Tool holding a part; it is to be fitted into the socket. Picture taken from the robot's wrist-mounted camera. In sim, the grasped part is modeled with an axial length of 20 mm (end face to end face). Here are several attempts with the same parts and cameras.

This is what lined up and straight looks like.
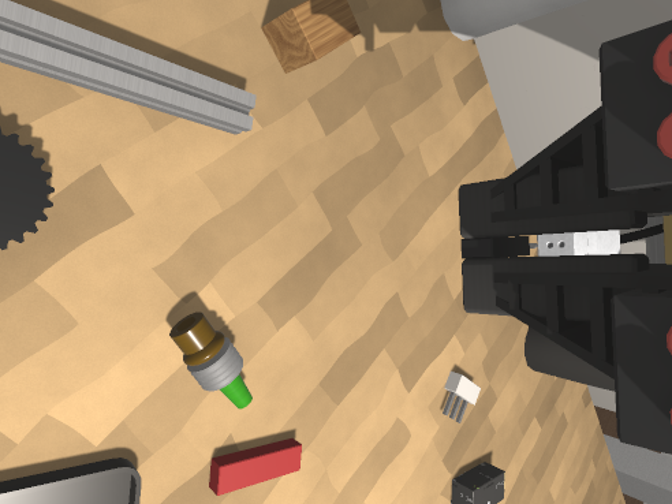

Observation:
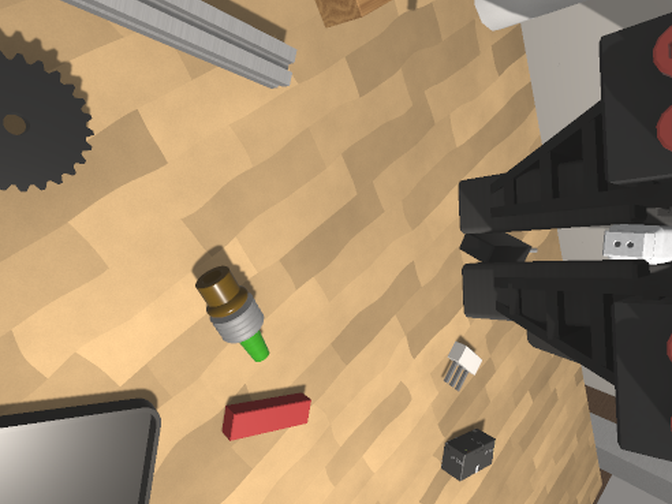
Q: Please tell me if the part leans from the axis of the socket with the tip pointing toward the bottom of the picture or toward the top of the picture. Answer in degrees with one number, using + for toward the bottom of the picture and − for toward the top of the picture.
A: 1.3
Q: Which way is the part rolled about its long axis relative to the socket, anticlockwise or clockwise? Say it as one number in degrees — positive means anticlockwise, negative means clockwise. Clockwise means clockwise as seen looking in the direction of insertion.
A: -21.6
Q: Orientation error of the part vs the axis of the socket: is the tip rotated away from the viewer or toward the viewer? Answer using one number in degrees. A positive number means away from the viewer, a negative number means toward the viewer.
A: 0.0
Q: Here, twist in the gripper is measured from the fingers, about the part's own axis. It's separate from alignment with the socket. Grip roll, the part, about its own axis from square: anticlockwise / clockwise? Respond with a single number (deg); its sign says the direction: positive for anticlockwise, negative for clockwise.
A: -28.9
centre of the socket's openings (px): (623, 244)
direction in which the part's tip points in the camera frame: [0.72, -0.01, 0.70]

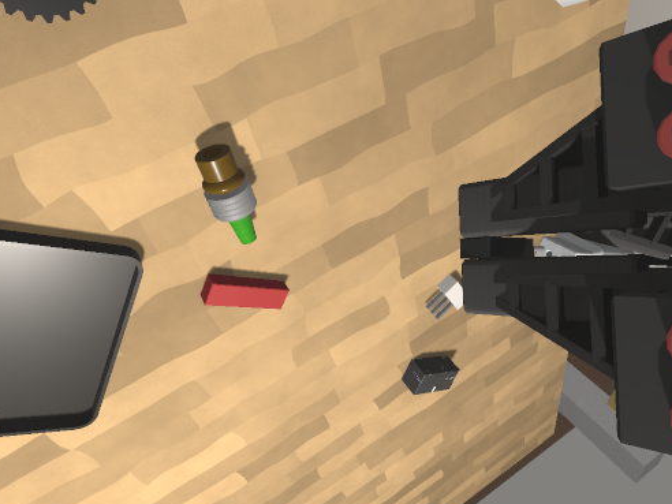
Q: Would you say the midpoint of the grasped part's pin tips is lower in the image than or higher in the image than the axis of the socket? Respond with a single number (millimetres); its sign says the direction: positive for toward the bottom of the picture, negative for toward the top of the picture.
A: -1.4
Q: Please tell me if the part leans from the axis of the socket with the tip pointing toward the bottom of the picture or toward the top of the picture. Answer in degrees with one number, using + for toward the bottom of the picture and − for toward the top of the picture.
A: -1.0
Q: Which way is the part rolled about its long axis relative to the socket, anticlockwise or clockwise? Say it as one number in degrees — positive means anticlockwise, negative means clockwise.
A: 27.5
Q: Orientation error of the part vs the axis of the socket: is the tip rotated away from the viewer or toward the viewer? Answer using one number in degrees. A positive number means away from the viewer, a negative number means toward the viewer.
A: -0.5
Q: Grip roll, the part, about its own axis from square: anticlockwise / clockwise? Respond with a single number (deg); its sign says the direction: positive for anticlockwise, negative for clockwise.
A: 0.2
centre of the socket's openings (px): (554, 256)
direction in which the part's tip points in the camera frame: [0.78, 0.01, 0.63]

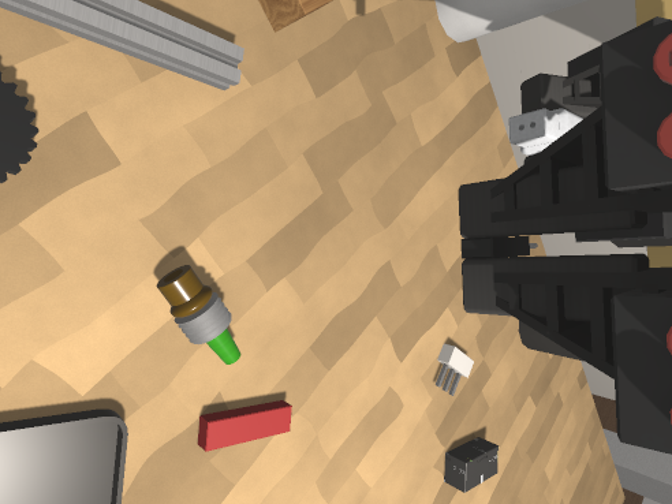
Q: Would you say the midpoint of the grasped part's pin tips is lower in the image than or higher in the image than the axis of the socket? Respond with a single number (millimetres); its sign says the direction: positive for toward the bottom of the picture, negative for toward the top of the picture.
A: 24.2
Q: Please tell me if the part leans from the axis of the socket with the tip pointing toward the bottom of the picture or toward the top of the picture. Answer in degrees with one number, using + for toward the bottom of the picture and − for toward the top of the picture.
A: 0.0
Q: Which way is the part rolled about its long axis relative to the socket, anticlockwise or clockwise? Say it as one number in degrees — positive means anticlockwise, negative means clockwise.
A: 0.0
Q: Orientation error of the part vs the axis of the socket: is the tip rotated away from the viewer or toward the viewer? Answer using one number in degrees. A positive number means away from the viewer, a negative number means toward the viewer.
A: 0.0
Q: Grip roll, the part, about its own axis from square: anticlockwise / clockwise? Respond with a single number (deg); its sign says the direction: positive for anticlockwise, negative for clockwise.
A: 0.0
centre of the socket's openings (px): (526, 126)
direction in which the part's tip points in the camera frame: [0.71, -0.03, 0.70]

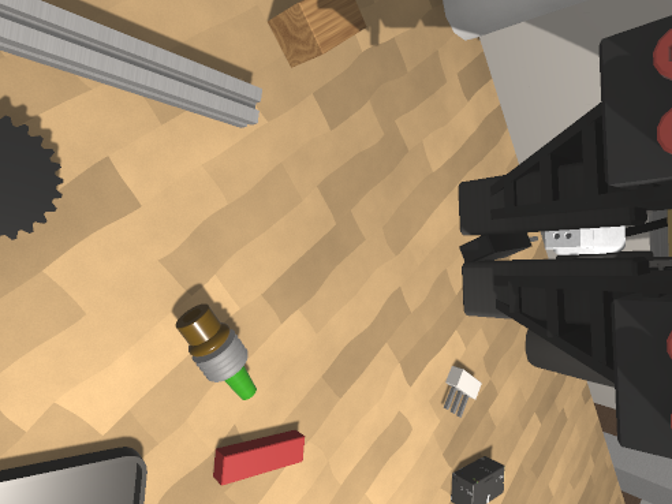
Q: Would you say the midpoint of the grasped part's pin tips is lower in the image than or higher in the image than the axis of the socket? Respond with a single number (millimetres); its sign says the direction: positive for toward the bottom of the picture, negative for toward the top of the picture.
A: 1.0
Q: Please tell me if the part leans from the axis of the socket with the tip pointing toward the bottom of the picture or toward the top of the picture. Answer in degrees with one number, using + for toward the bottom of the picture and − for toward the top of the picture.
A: -3.4
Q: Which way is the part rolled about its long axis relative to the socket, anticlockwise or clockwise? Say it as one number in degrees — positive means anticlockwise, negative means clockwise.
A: 20.1
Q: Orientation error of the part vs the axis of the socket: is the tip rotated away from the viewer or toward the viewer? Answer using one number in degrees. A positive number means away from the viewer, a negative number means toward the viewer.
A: -0.8
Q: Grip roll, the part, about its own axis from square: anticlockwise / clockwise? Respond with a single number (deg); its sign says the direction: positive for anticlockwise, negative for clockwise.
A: 19.5
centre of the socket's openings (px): (562, 235)
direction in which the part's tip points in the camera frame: [0.72, -0.09, 0.69]

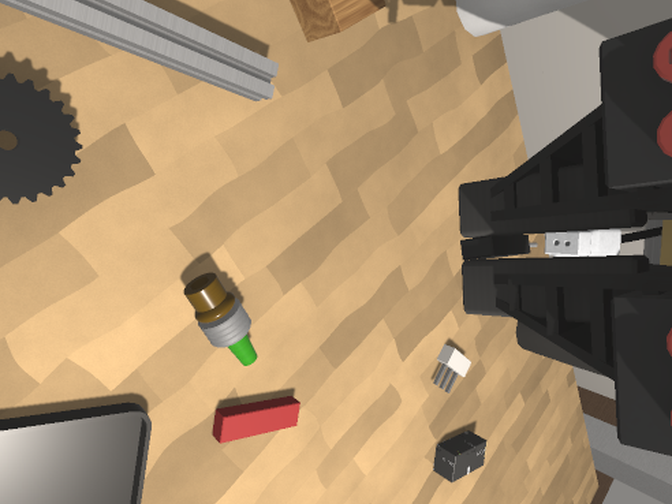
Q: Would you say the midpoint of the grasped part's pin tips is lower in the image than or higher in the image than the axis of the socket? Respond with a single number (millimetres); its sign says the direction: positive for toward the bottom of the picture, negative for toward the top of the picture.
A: 0.3
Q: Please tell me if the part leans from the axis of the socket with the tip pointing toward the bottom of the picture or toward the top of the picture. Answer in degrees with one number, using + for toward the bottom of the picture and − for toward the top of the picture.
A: 0.0
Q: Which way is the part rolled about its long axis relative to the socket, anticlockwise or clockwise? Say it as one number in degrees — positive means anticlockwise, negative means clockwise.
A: 11.4
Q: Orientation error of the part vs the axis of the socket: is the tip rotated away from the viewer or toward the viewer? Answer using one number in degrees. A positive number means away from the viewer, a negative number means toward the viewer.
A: 0.0
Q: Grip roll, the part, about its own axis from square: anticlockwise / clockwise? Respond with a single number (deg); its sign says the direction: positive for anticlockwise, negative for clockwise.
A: 5.5
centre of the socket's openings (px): (561, 243)
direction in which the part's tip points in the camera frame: [0.71, -0.03, 0.70]

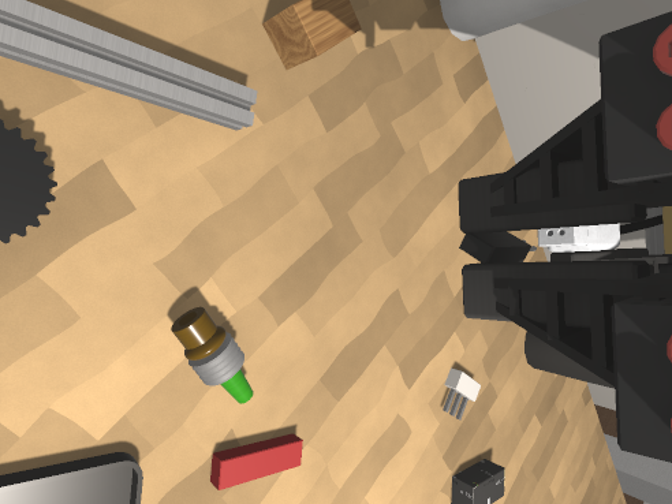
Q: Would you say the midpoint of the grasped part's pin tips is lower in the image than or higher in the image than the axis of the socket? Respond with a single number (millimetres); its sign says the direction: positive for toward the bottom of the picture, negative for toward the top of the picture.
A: 2.6
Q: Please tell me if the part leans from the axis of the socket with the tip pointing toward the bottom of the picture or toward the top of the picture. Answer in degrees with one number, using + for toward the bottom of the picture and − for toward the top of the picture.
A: 0.0
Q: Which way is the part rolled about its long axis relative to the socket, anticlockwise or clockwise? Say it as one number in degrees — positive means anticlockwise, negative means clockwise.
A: -32.0
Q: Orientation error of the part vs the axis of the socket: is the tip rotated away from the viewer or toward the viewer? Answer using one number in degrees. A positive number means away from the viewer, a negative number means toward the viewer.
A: 0.0
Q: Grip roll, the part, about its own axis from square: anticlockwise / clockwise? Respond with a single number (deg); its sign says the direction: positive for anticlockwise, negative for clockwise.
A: -32.0
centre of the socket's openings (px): (555, 232)
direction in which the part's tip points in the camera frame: [0.71, -0.03, 0.70]

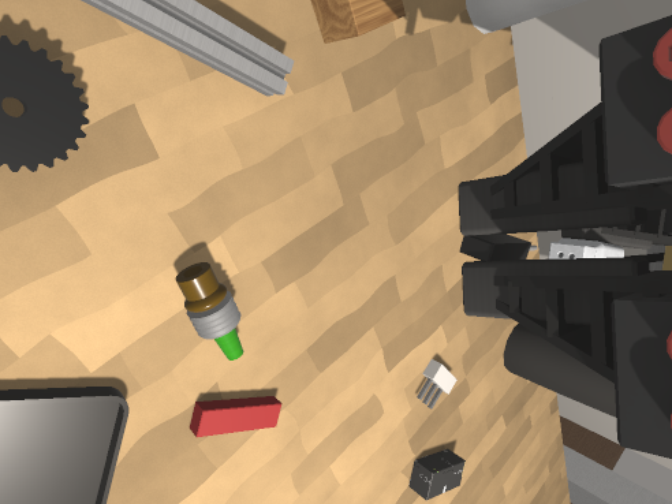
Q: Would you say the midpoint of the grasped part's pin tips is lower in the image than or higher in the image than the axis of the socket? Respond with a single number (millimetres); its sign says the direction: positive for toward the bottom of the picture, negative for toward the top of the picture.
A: -1.0
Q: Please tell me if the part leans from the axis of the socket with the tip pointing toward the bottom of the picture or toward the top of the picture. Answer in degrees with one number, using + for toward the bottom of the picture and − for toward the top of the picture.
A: -4.8
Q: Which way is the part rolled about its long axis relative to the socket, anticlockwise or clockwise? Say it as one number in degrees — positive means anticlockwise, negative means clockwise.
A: -12.4
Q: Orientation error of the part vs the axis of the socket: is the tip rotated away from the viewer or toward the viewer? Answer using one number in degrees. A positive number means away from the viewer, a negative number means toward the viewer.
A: -0.1
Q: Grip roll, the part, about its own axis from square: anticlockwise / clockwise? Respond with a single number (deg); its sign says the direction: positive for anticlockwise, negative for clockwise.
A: -21.2
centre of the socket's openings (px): (565, 255)
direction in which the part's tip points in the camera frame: [0.71, -0.03, 0.70]
